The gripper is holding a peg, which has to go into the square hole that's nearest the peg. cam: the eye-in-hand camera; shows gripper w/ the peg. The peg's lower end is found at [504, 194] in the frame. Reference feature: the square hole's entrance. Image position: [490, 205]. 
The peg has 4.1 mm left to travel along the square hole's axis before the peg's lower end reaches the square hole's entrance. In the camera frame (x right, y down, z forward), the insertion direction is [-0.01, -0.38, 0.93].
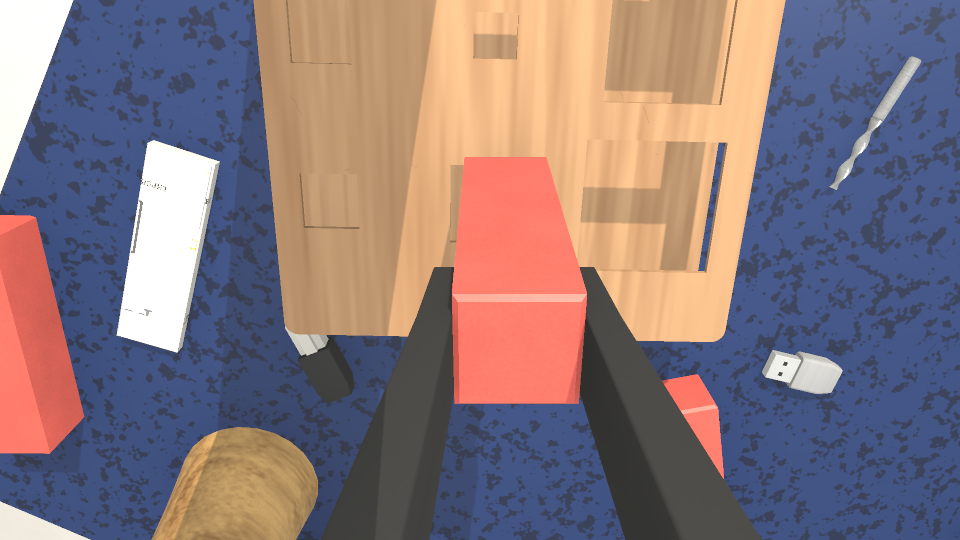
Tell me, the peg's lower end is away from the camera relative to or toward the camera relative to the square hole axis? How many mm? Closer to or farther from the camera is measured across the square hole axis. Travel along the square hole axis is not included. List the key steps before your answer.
Leading end at [504, 194], square hole at [490, 205]
Gap along the axis ≈ 4.1 mm
Pushed straight in, it lands at [504, 191]
Its miss has a component of 12.4 px toward the camera
Scale that way ≈ 2.82 px/mm
Offset = 12.4 / 2.82 = 4.4 mm
=> Toward, 4.4 mm
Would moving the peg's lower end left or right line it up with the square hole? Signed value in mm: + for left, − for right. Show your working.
Leading end at [504, 194], square hole at [490, 205]
Gap along the axis ≈ 4.1 mm
Pushed straight in, it lands at [504, 191]
Its miss has a component of 15.3 px right
Scale that way ≈ 2.91 px/mm
Offset = 15.3 / 2.91 = 5.3 mm
=> 5.3
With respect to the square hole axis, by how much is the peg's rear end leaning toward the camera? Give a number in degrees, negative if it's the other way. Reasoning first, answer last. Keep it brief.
If it were straight, the peg would be seen about 16° from end-on
It's seen about 19° from end-on
Its rear end leans 19 - 16 = 3° away from the camera, so its leading end points toward the camera
=> -3
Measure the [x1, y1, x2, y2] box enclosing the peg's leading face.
[468, 159, 542, 228]
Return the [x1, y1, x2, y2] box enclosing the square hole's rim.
[449, 164, 532, 243]
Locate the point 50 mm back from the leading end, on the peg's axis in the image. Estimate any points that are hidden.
[509, 256]
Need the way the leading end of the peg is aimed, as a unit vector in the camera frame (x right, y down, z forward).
[0.00, -0.44, 0.90]
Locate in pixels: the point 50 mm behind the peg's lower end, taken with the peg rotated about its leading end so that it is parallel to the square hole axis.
[512, 244]
